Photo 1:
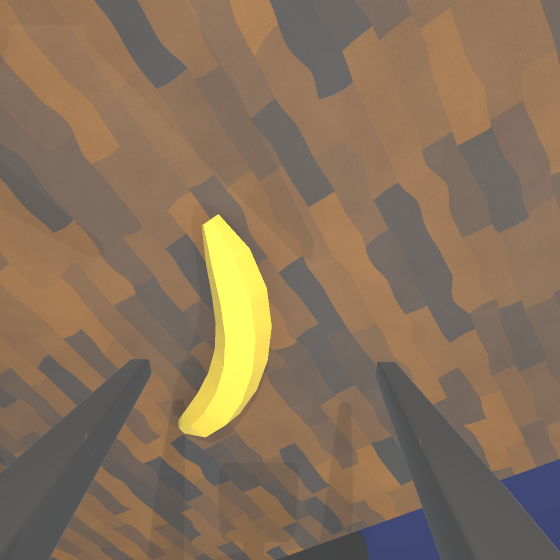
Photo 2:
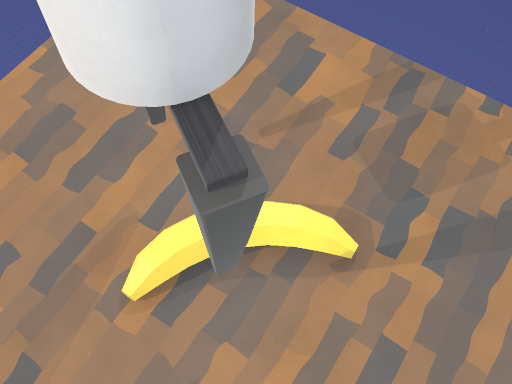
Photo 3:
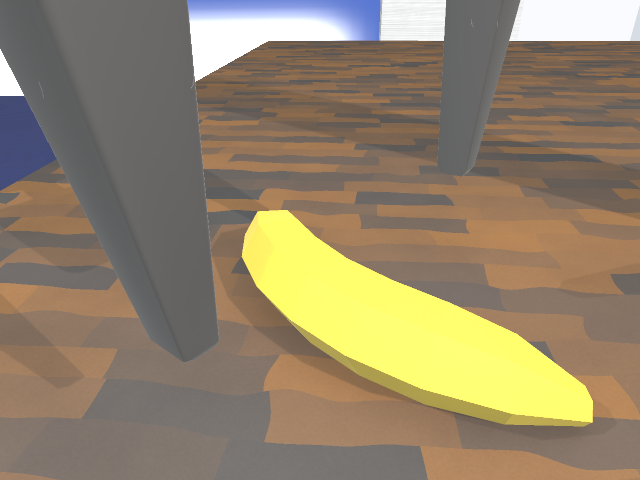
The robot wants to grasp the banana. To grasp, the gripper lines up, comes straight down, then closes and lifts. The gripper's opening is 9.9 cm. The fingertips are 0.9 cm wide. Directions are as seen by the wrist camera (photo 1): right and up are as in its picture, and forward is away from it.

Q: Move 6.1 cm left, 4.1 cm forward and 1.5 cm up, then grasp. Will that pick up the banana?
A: No
